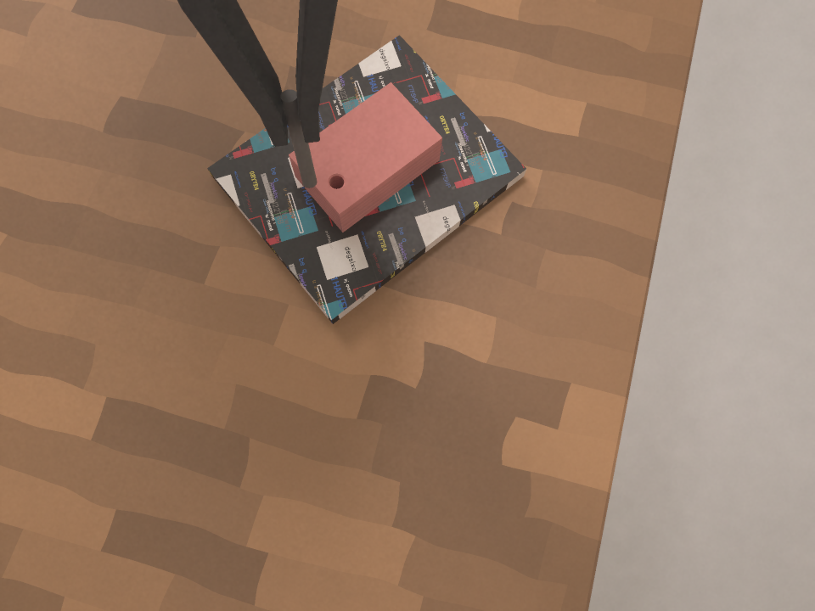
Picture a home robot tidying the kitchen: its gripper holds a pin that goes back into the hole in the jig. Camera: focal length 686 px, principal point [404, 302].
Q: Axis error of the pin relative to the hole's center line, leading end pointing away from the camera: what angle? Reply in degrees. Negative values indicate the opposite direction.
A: -12
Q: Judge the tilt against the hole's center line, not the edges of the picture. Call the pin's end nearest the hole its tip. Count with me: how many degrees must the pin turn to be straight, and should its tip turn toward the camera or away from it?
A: 12 degrees, away from the camera.
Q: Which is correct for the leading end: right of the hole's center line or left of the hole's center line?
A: Left
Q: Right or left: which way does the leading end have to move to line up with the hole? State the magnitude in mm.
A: Right, 13.1 mm
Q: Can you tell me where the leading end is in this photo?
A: [309, 182]
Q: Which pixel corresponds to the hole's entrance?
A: [336, 181]
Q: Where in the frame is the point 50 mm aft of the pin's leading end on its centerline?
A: [292, 110]
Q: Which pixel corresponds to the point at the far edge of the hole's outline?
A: [335, 175]
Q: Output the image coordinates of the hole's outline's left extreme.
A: [329, 183]
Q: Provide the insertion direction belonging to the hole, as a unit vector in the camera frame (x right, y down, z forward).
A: [-0.02, 0.27, 0.96]
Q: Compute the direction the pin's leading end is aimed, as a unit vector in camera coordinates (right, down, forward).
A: [0.03, 0.46, 0.89]
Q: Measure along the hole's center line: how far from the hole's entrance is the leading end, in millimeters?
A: 5.5 mm
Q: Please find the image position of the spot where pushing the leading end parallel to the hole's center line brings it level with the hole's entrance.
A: [311, 187]
